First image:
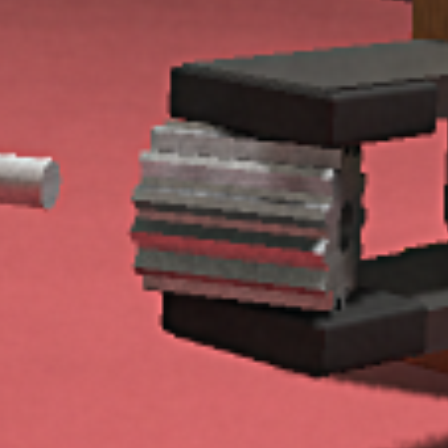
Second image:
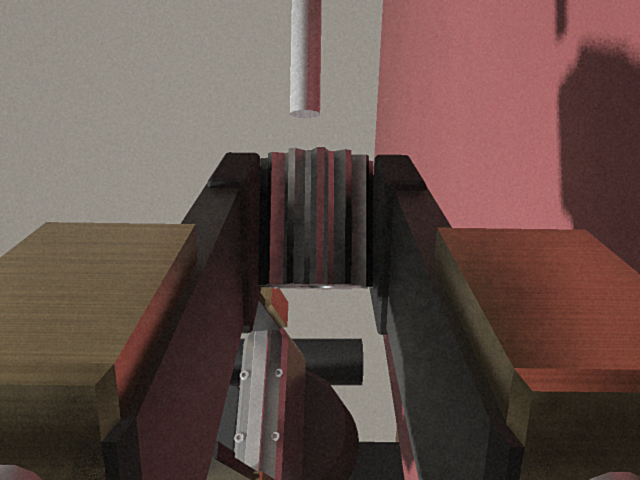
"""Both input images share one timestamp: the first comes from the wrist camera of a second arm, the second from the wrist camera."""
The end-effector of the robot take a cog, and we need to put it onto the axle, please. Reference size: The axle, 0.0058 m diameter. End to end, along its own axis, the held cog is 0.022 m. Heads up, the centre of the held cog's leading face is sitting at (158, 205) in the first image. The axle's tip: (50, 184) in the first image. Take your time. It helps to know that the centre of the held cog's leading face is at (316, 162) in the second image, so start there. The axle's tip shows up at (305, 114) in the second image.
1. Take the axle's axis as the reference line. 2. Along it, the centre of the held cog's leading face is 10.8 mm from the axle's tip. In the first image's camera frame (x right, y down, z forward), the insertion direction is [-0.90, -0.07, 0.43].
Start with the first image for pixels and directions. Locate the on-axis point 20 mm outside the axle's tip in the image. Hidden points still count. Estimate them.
(212, 203)
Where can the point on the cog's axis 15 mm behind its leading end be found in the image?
(281, 218)
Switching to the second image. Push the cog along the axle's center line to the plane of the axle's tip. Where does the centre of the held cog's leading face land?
(317, 103)
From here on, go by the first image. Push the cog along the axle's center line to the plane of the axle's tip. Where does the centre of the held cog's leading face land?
(74, 195)
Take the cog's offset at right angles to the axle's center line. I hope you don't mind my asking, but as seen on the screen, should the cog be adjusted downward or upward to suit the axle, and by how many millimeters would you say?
Upward, 0.9 mm
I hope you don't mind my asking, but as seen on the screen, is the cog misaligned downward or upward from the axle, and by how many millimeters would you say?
Downward, 0.9 mm
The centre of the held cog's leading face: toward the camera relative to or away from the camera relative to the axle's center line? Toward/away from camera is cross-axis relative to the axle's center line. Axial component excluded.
Away
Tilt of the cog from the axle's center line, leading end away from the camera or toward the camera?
Toward
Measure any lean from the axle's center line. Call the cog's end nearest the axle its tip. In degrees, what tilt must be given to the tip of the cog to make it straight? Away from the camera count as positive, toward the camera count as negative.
+3°
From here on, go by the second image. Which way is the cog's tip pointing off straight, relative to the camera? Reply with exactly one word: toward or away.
away
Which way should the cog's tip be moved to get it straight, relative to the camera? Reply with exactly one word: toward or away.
toward
